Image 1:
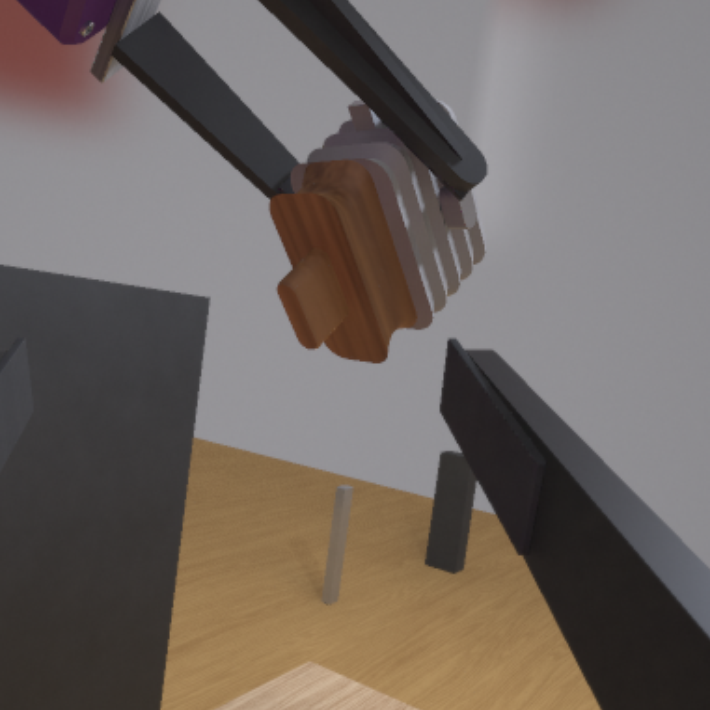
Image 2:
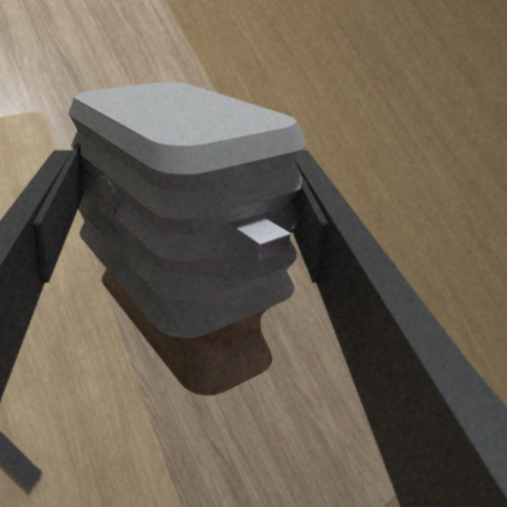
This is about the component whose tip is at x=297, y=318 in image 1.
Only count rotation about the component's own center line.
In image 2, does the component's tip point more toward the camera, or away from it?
away
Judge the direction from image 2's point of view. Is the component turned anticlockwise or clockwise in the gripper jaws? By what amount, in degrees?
anticlockwise, 31°
